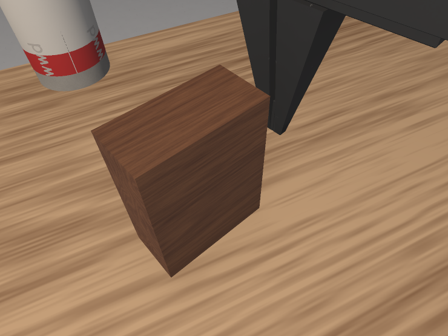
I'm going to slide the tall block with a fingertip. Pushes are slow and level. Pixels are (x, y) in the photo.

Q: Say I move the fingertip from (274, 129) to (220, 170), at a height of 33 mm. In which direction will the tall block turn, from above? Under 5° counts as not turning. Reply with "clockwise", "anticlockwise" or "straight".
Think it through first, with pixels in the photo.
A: In the photo, it goes mostly left.
The center of mass is at (193, 177). Projected to the push's height, it's at (195, 189).
The push's line passes through the center of mass.
Pushing left, through the center of mass, slides it with almost no turn.
Answer: straight
